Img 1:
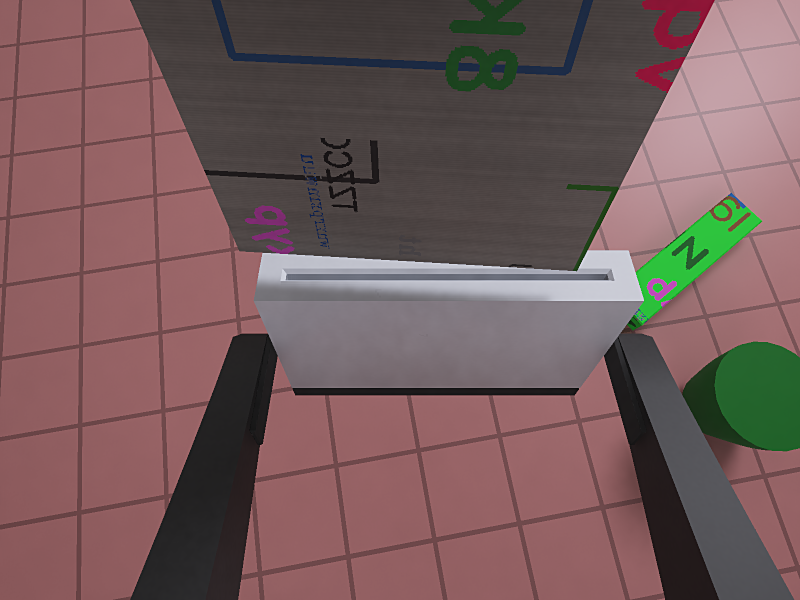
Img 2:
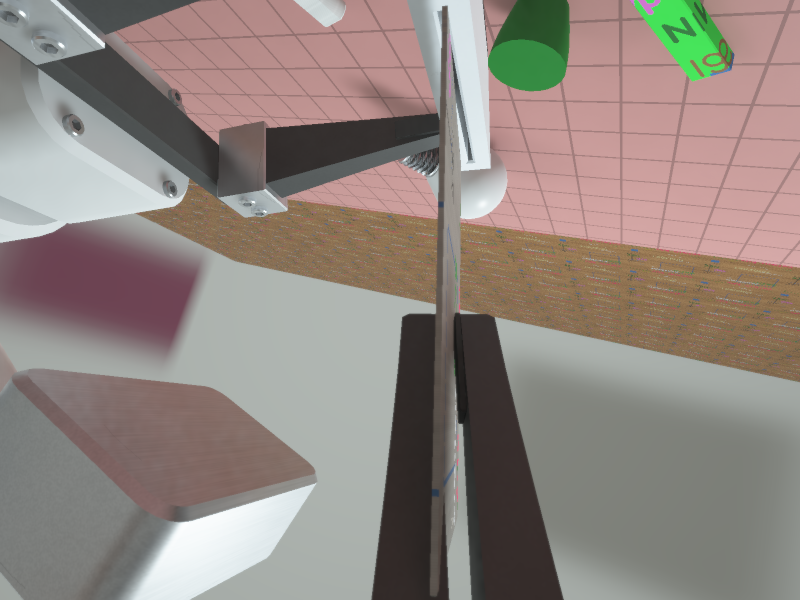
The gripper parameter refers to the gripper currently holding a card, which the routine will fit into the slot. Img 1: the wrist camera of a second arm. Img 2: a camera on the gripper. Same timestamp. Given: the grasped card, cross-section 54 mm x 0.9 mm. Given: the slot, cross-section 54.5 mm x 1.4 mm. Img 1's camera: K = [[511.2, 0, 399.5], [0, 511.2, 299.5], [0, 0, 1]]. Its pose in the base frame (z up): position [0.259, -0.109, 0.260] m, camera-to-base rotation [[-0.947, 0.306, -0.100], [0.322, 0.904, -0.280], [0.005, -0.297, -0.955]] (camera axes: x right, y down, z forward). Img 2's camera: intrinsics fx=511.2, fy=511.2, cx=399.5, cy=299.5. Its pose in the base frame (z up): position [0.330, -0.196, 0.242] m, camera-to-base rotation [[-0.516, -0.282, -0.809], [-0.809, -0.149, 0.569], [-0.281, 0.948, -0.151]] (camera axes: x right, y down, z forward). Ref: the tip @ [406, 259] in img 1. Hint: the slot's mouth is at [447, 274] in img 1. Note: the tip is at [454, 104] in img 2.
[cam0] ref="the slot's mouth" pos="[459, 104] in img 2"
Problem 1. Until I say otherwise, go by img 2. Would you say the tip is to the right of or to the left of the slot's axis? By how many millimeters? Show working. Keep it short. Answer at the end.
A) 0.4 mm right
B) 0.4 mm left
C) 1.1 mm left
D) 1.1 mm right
Tip at [454, 104], slot at [459, 104]
Gap along the axis ≈ 4.5 mm
Pushed straight in, it lands at [453, 85]
Its miss has a component of 5.0 px left
Scale that way ≈ 4.59 px/mm
Offset = 5.0 / 4.59 = 1.1 mm
=> C
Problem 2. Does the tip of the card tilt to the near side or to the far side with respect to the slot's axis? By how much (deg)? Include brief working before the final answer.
Tip at [454, 104]
50 mm back along its center line: [450, 339]
If it were straight, that would be at [455, 339]
The difference has a component of 0.1 px to the far side
At about 0.8 px/mm, that's 0.1 / 0.8 = 0.1 mm
Its tail end leans asin(0.1 / 50) = 0° that way
=> 0°
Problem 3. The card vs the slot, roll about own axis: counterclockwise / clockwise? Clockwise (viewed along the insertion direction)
Clockwise
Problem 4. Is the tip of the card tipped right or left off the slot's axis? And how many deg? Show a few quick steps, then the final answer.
Tip at [454, 104]
50 mm back along its center line: [450, 339]
If it were straight, that would be at [455, 339]
The difference has a component of 4.8 px left
At about 5.32 px/mm, that's 4.8 / 5.32 = 0.9 mm
Its tail end leans asin(0.9 / 50) = 1° that way, so its tip points right
=> Right, 1°
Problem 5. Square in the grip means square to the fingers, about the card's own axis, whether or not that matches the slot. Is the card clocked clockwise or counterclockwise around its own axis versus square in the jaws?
Counterclockwise
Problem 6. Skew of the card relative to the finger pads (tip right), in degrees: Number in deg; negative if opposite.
+2
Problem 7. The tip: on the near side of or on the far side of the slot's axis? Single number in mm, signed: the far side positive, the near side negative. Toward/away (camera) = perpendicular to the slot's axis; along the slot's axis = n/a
-6.9
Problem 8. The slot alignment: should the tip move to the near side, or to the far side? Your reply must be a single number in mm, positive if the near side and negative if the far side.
-6.9
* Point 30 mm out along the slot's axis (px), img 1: [466, 126]
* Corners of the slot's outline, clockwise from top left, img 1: [291, 271], [602, 271], [604, 278], [290, 278]
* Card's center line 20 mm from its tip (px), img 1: [407, 165]
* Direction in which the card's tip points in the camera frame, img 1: [0.00, 0.53, 0.85]
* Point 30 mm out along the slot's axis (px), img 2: [460, 229]
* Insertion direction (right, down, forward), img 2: [0.02, -0.97, 0.23]
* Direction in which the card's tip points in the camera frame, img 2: [0.04, -0.97, 0.22]
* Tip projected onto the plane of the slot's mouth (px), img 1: [405, 276]
